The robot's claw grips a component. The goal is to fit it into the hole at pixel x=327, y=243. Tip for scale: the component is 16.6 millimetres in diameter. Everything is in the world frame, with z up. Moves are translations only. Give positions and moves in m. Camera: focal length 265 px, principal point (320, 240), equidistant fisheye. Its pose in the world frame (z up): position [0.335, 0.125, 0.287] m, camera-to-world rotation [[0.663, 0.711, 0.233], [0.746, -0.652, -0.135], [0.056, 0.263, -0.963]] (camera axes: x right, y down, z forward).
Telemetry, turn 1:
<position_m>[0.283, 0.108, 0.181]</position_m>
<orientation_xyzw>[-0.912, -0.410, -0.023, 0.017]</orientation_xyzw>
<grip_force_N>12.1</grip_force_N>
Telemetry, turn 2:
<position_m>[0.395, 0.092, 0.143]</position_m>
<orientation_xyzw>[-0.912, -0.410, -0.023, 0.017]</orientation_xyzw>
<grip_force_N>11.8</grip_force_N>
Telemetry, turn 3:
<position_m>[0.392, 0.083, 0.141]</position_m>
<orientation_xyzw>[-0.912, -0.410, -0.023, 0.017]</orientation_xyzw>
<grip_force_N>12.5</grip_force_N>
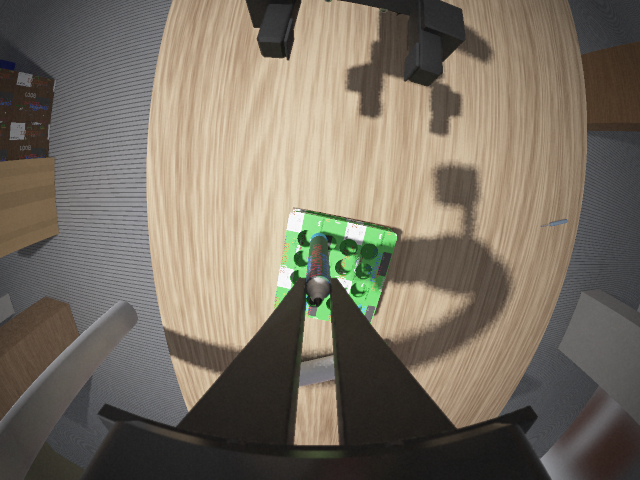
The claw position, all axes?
[0.392, 0.083, 0.141]
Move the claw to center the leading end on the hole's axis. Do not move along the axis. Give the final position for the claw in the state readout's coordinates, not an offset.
[0.402, 0.086, 0.142]
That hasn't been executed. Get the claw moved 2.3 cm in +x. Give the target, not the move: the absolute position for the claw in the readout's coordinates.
[0.415, 0.083, 0.141]
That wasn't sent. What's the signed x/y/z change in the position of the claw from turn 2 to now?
[-0.003, -0.009, -0.002]
